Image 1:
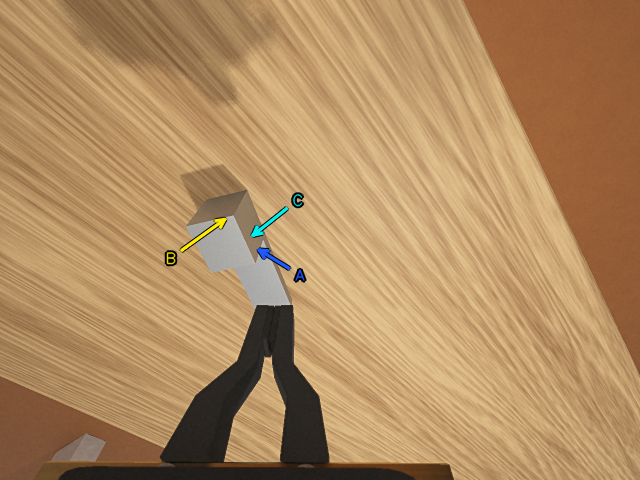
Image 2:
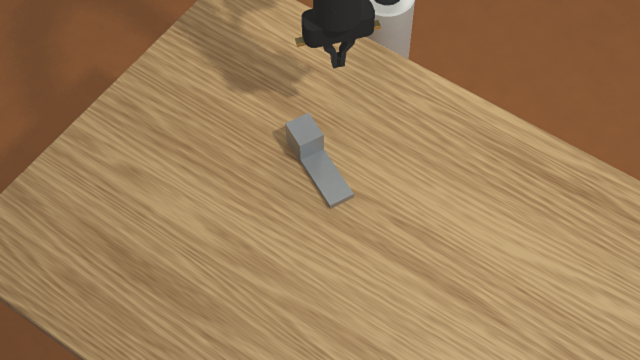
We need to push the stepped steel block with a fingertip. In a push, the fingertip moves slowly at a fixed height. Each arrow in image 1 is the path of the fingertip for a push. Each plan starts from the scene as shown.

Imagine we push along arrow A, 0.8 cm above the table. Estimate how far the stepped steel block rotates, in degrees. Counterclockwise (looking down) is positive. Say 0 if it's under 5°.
-14

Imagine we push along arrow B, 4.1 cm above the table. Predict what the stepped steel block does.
It slides, and turns clockwise by about 30° (seen from above).
